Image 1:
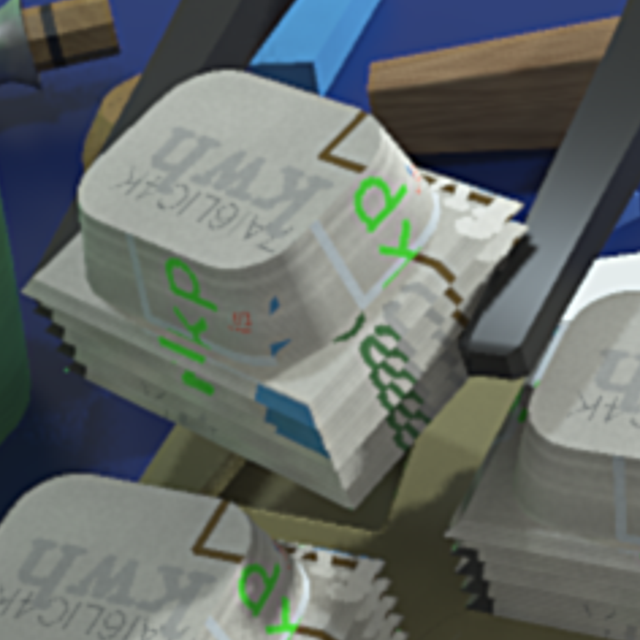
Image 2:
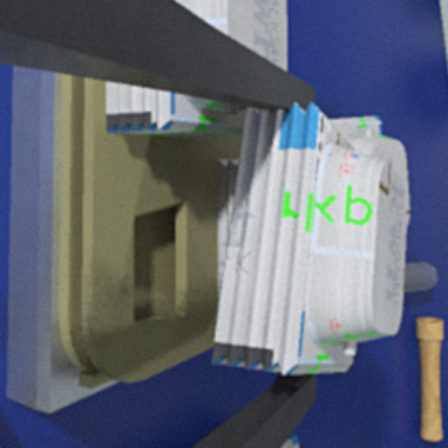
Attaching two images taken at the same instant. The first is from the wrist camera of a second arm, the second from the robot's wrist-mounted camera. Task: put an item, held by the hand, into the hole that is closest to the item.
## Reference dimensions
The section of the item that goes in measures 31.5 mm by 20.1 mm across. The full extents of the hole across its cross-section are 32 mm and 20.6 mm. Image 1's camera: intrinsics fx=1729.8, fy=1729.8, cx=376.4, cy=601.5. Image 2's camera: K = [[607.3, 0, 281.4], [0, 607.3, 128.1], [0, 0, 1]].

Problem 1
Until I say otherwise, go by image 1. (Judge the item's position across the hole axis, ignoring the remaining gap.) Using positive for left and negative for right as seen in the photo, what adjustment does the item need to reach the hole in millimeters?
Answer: +5 mm
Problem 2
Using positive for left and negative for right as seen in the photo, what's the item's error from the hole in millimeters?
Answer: -5 mm
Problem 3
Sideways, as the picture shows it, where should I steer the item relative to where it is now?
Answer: Further left
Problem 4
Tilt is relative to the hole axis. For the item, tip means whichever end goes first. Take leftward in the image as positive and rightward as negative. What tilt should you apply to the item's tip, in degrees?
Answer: 3°
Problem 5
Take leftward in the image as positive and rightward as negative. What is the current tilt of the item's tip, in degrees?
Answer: -3°
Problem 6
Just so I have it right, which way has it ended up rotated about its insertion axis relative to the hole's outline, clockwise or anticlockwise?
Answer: Clockwise
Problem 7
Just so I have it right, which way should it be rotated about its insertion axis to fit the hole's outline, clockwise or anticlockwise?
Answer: Anticlockwise
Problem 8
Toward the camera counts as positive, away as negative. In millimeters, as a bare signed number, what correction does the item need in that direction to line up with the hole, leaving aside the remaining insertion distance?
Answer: -6
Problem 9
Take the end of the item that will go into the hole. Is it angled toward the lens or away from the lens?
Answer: Away from the lens
